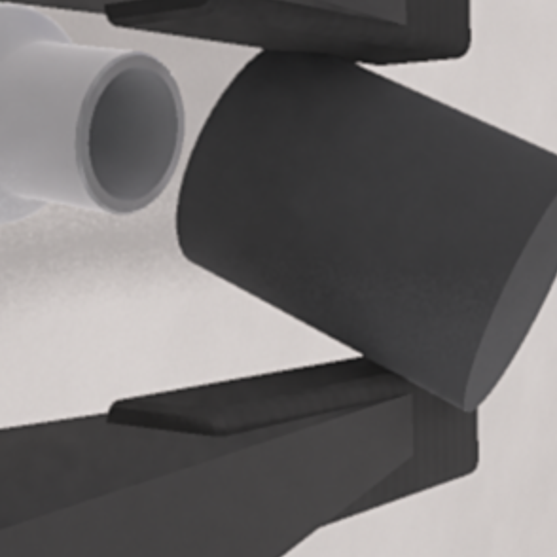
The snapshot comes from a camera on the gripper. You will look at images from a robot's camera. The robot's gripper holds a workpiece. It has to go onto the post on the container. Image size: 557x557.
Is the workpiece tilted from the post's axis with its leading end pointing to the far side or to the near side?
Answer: near side
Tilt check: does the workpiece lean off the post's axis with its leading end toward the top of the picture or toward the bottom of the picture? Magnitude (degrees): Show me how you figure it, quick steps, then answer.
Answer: Leading end at (248, 150)
20 mm back along its center line: (457, 254)
If it were straight, that would be at (462, 182)
The difference has a component of 73.3 px toward the bottom of the picture
At about 12.94 px/mm, that's 73.3 / 12.94 = 5.7 mm
Its back end leans asin(5.7 / 20) = 17° that way, so its leading end points toward the top of the picture
Final answer: up, 17 degrees
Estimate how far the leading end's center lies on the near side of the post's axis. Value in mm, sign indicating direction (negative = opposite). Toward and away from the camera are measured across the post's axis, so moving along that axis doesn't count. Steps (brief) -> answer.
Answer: Leading end at (248, 150), post at (135, 134)
Gap along the axis ≈ 14.3 mm
Pushed straight on, it lands at (118, 131)
Its miss has a component of 16.7 px to the near side
Scale that way ≈ 7.21 px/mm
Offset = 16.7 / 7.21 = 2.3 mm
Final answer: +2.3
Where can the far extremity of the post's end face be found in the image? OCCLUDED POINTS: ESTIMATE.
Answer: (185, 141)
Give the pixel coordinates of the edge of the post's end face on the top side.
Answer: (147, 52)
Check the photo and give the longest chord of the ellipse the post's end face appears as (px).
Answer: 165 px
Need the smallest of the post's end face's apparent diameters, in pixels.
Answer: 107 px
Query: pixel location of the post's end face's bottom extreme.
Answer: (123, 215)
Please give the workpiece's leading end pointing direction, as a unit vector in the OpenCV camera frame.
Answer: [-0.85, -0.41, 0.34]
